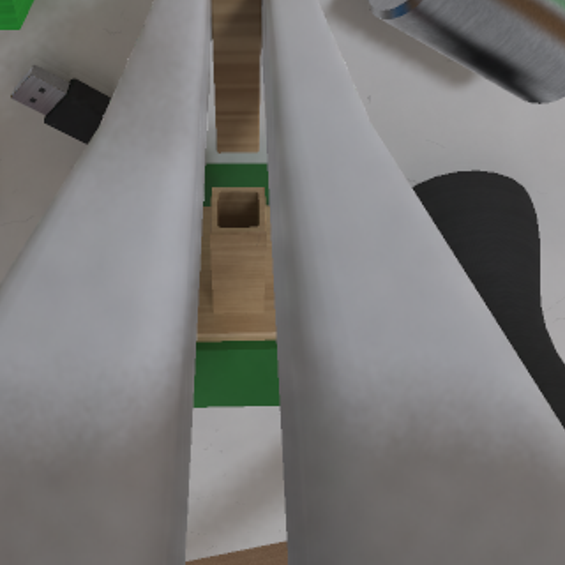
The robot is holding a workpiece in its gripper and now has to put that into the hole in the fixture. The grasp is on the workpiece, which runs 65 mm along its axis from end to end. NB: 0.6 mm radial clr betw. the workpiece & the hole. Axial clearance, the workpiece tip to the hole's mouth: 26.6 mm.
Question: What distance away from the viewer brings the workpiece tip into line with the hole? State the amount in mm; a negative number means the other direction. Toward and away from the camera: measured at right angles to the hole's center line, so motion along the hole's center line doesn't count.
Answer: 1.2
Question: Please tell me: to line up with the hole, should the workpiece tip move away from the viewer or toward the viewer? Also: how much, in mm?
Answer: 1.2 mm away
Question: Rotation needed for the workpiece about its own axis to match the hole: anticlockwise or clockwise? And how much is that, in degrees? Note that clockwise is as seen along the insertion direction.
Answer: 0°
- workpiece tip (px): [237, 136]
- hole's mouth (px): [238, 208]
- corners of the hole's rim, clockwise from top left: [217, 191], [258, 191], [260, 227], [216, 227]
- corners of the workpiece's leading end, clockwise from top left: [217, 121], [257, 121], [259, 152], [216, 153]
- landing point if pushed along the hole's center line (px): [237, 213]
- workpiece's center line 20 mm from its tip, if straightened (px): [237, 66]
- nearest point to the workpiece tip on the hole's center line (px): [238, 132]
